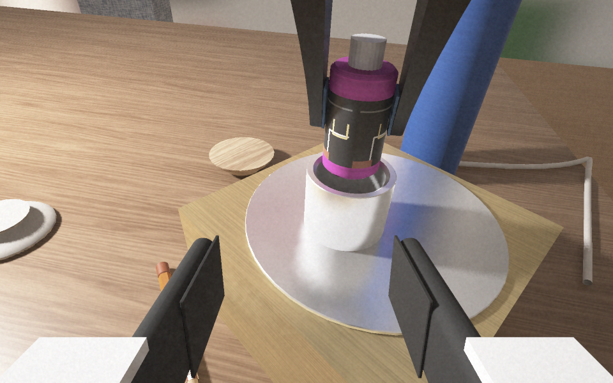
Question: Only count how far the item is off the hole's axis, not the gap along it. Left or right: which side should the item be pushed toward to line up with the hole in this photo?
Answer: right
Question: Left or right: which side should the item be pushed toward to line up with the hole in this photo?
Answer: right
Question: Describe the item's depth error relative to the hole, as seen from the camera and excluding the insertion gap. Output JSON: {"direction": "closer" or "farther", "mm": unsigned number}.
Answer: {"direction": "farther", "mm": 3.2}
